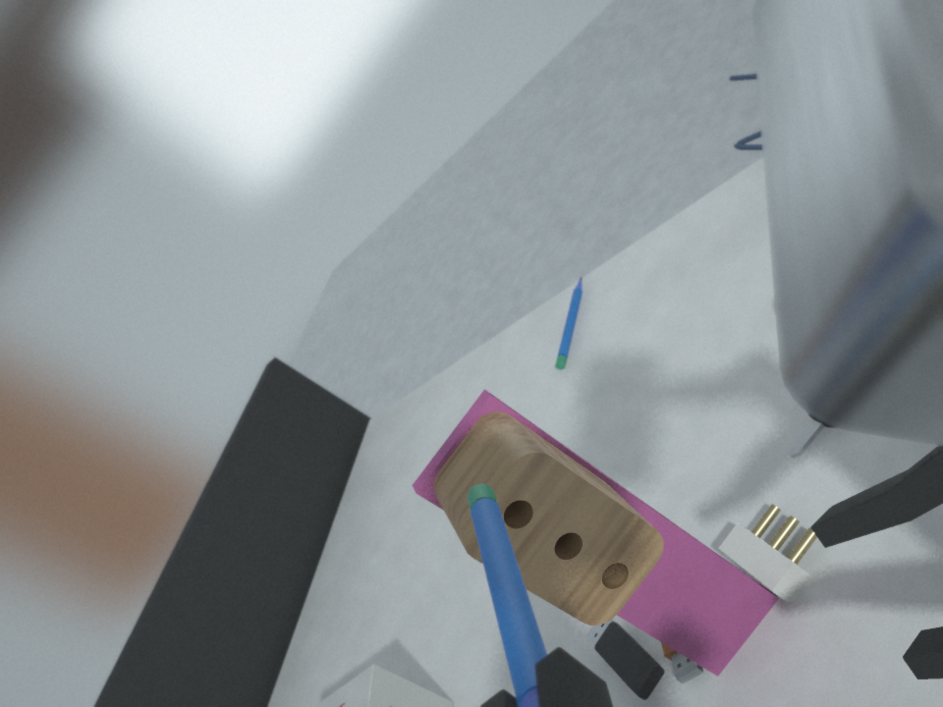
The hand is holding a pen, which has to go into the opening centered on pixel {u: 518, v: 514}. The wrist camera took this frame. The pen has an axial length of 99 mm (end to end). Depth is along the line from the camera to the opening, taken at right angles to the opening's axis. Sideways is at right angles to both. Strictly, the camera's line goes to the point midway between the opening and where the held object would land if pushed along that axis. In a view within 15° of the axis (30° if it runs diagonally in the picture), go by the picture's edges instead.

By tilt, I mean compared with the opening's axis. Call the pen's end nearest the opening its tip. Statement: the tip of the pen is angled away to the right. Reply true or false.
true
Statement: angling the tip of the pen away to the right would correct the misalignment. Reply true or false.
false
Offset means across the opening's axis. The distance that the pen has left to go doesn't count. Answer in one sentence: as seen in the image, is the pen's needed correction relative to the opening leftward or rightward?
Its needed correction is rightward.
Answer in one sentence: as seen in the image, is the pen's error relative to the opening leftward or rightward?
Its error is leftward.
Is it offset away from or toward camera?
Toward
